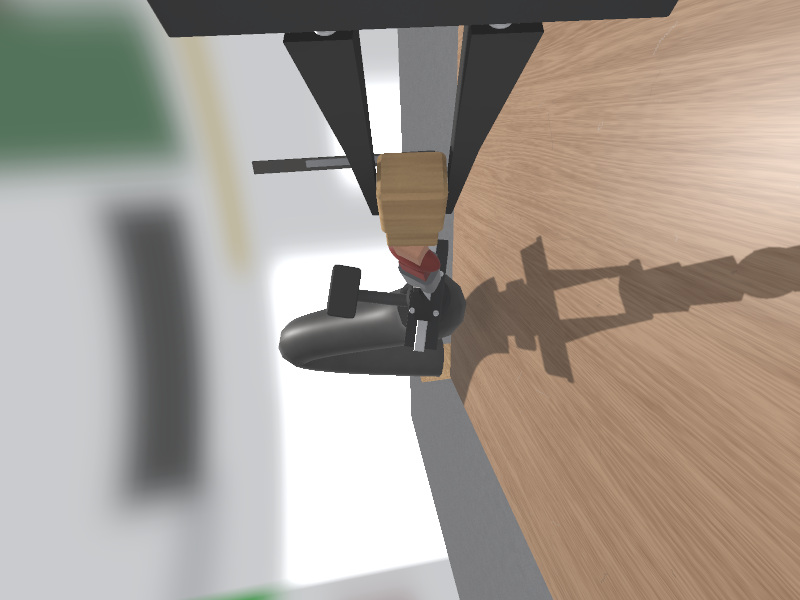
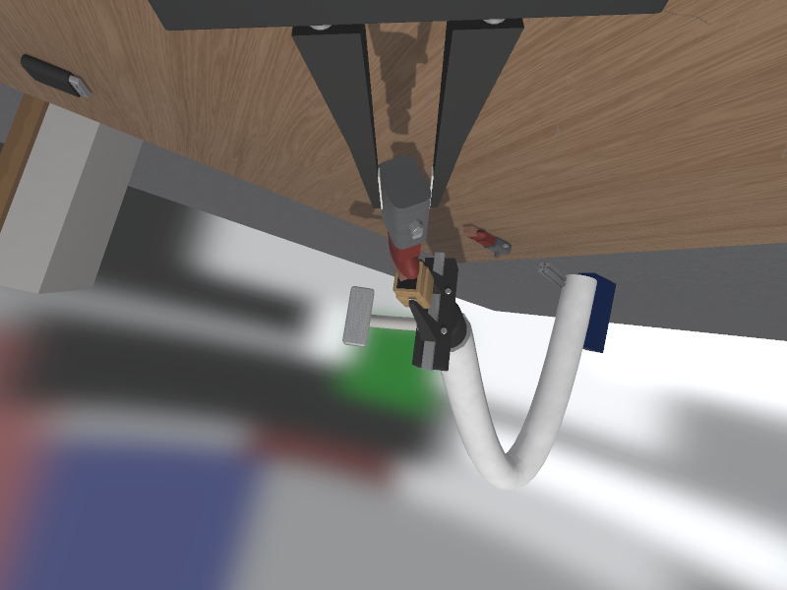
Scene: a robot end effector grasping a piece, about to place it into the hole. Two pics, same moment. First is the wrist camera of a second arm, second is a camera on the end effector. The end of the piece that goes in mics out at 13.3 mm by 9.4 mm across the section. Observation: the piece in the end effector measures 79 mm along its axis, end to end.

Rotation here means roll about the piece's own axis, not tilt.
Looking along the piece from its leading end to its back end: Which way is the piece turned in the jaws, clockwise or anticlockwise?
clockwise

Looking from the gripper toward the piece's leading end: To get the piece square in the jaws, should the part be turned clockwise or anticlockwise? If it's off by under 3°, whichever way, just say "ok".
clockwise

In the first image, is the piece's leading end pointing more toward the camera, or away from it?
toward

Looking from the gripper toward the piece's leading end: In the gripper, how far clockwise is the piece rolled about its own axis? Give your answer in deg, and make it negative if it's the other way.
-21
